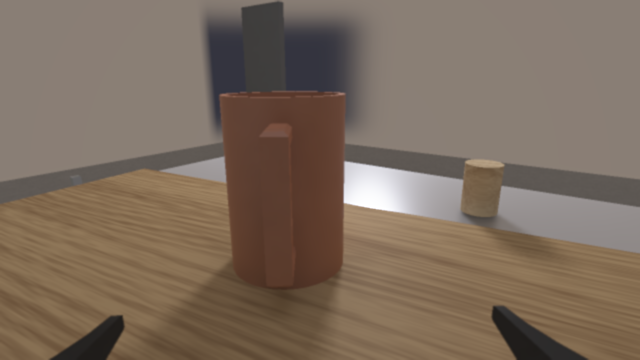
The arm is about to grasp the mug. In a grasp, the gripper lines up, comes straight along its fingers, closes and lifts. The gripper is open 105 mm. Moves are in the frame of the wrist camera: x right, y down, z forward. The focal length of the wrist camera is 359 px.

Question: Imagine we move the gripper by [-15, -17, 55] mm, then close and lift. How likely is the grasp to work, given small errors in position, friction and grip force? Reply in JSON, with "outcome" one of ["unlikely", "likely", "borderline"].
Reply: {"outcome": "borderline"}

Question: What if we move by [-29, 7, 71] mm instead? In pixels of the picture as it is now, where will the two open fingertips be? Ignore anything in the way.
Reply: [144, 278] and [363, 273]

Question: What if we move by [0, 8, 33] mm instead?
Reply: [172, 306] and [450, 299]

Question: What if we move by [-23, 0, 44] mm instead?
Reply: [125, 277] and [384, 272]

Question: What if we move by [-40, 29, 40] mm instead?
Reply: [77, 355] and [344, 347]

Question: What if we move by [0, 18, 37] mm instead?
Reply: [176, 330] and [446, 323]
